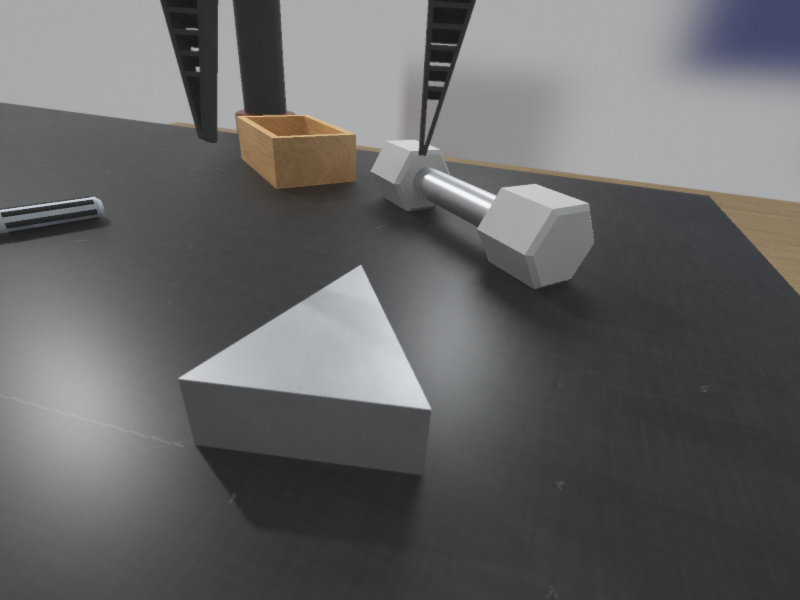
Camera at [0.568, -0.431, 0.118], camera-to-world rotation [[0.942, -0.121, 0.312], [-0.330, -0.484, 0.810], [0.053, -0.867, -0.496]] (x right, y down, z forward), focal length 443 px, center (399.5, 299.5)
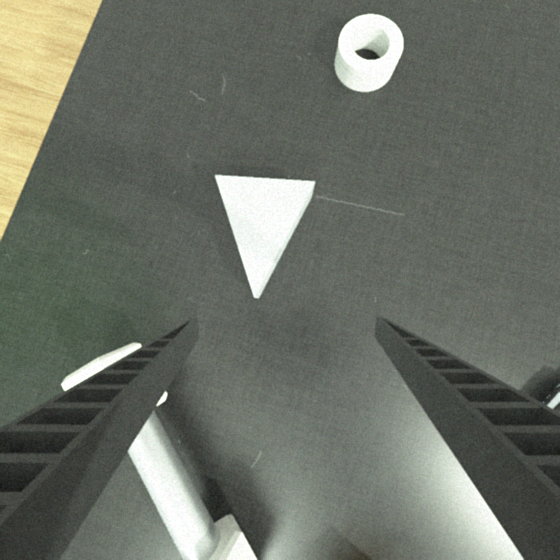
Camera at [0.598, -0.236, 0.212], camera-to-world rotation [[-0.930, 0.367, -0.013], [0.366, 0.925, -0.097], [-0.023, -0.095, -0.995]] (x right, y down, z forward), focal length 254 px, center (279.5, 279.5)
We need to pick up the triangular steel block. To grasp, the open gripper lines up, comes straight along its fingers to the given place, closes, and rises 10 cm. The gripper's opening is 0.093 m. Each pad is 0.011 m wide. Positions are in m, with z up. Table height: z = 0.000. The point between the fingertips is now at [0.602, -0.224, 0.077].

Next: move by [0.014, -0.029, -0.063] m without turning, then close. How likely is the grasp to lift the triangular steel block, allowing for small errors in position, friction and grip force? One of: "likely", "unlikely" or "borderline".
unlikely

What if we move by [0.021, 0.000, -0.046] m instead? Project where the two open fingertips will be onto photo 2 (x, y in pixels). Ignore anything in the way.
[192, 333] and [324, 332]

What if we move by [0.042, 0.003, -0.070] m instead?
[181, 342] and [297, 341]

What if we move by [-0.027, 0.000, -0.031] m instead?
[253, 308] and [397, 307]

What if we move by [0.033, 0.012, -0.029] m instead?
[172, 360] and [318, 359]
